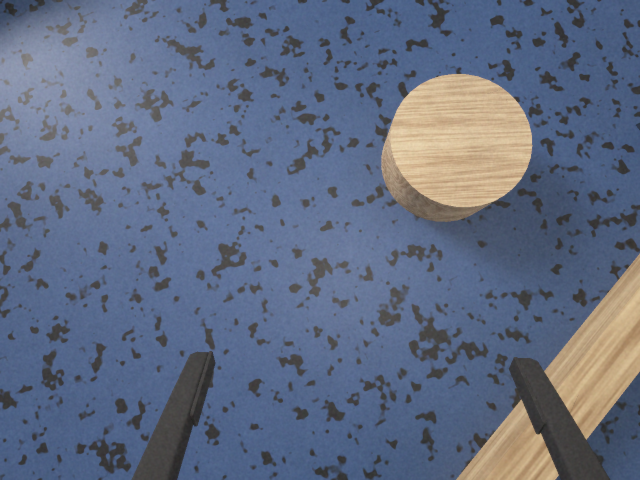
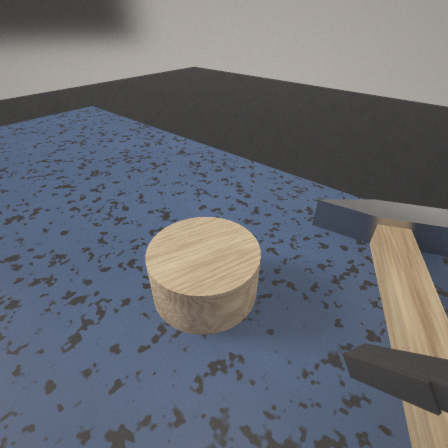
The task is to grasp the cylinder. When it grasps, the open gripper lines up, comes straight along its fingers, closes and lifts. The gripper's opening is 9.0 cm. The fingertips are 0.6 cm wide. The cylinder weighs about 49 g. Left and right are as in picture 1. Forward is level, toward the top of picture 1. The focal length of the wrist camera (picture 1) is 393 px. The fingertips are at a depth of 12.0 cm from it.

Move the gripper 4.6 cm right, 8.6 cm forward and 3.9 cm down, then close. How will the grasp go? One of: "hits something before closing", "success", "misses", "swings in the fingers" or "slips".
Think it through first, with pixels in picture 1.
Open fingertips: [352, 139] and [562, 141]
Their height above the table: 2.5 cm
Way in: clear.
The fingers overlap it by 1.0 cm from their tips.
Width at the pads: 5.8 cm
Once gripped, the pads press on it head-on.
Weight: about 49 g
Center of mass: [450, 152]
The pads can hold that.
Answer: success

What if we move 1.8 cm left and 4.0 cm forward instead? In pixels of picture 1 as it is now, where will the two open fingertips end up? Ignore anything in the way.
[164, 230] and [445, 233]

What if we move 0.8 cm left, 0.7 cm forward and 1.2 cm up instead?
[173, 335] and [497, 341]
